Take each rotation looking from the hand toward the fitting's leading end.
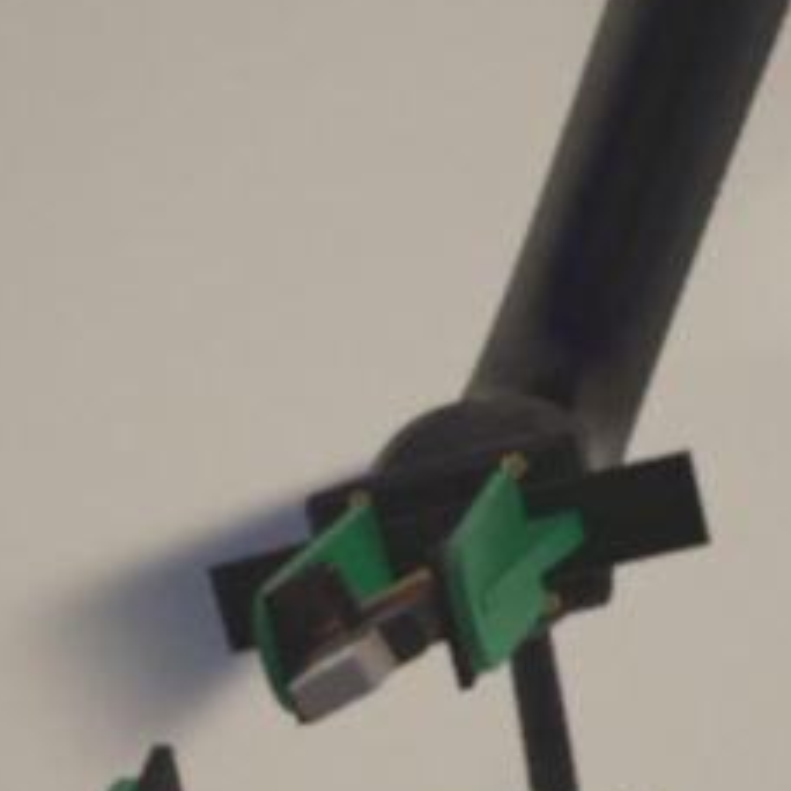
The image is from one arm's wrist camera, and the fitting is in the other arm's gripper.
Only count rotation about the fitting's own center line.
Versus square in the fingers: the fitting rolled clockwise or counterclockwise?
Clockwise
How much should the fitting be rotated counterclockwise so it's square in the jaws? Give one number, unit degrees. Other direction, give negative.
15
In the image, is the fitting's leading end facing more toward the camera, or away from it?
Toward
